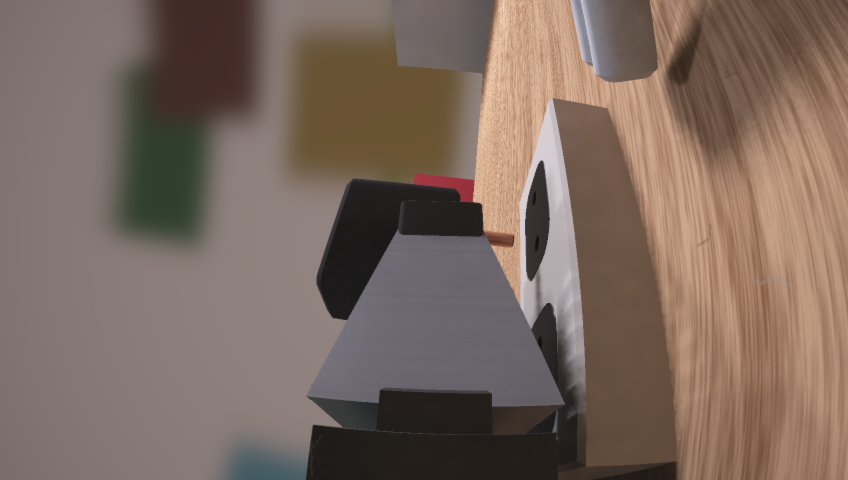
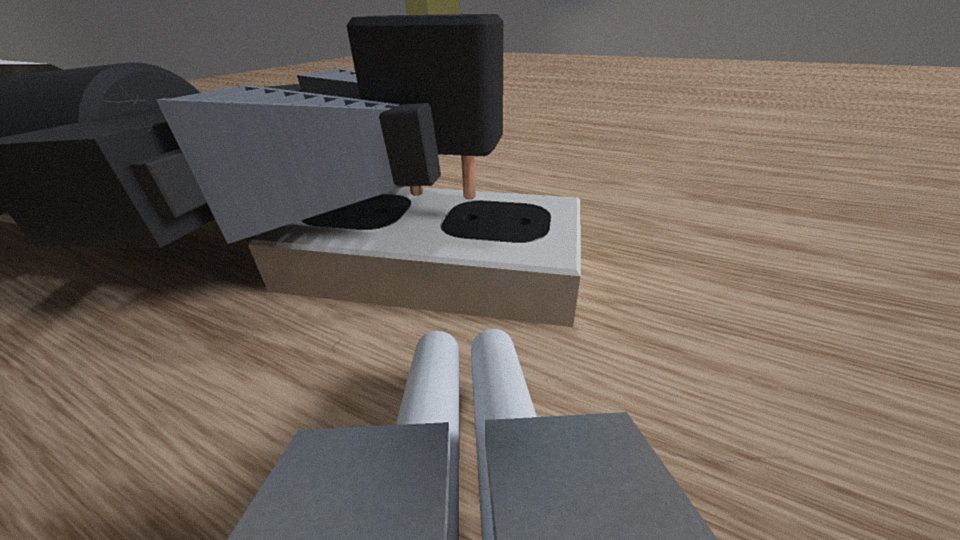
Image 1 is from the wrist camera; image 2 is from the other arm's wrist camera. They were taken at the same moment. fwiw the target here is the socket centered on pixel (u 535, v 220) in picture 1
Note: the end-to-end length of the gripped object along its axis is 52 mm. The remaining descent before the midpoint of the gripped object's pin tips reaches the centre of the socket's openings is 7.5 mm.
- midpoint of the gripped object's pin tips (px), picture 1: (513, 266)
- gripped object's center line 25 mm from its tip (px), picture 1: (428, 257)
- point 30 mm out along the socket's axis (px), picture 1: (443, 209)
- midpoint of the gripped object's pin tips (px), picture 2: (443, 195)
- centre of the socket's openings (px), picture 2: (496, 219)
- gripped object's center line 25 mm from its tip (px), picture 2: (436, 120)
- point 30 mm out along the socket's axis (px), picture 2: (496, 131)
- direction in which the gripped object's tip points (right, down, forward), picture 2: [0.01, 0.82, 0.57]
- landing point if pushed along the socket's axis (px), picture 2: (444, 215)
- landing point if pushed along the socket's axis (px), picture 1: (537, 269)

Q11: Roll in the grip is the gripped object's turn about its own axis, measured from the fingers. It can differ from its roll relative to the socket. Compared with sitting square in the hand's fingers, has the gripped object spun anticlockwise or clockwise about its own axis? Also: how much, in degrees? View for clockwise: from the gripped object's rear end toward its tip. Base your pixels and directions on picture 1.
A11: 0 degrees

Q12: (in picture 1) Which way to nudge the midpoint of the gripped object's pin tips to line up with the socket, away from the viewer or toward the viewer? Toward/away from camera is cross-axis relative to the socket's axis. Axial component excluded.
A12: away

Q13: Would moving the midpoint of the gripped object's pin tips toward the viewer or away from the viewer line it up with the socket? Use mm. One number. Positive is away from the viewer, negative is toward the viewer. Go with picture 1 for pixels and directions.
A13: 11.4

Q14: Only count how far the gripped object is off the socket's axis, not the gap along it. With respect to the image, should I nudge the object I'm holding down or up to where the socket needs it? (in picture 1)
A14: up

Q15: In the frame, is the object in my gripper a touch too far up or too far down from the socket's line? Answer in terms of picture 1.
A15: down

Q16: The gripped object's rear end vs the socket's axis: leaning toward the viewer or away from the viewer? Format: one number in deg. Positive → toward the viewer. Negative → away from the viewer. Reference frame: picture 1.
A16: 0

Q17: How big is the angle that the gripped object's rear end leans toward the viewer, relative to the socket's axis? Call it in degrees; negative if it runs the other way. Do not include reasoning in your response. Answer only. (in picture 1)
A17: 0
